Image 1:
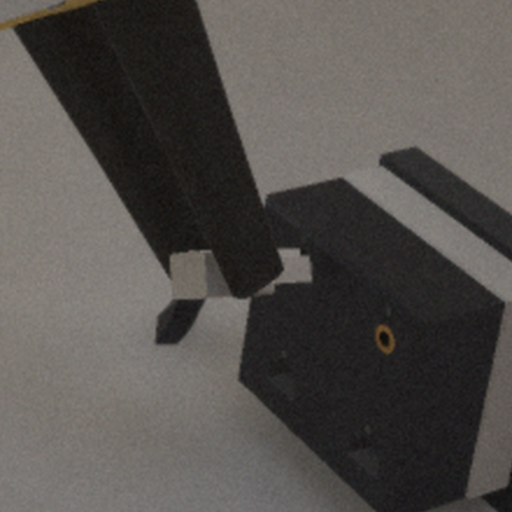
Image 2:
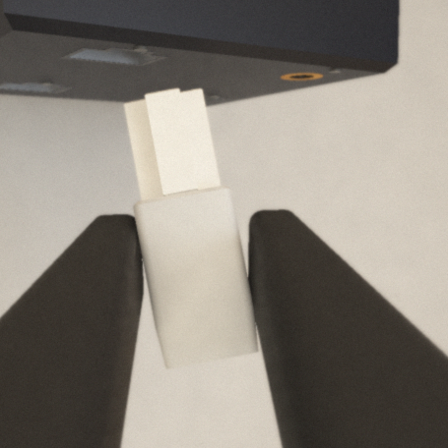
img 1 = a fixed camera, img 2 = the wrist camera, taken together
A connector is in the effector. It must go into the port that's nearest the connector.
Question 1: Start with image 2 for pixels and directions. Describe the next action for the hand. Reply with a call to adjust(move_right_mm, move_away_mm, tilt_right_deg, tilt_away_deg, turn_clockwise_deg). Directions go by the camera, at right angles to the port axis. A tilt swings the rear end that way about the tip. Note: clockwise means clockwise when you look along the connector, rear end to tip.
adjust(-7.4, 0.8, -9, 10, 32)
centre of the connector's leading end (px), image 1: [295, 269]
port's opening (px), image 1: [299, 266]
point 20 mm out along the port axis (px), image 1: [240, 281]
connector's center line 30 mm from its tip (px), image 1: [214, 273]
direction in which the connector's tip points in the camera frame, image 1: [0.78, 0.08, 0.62]
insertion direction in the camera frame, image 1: [0.86, -0.11, 0.51]
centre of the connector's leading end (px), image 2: [164, 101]
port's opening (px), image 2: [114, 57]
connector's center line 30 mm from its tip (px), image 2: [200, 297]
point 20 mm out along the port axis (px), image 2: [116, 191]
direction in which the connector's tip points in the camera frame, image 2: [-0.18, -0.98, 0.04]
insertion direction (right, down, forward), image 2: [-0.01, -0.99, -0.11]
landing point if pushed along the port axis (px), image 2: [163, 56]
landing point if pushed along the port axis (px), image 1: [315, 264]
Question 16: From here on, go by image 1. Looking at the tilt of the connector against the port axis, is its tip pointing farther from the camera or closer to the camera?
farther
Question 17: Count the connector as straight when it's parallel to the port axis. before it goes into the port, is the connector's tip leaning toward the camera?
no
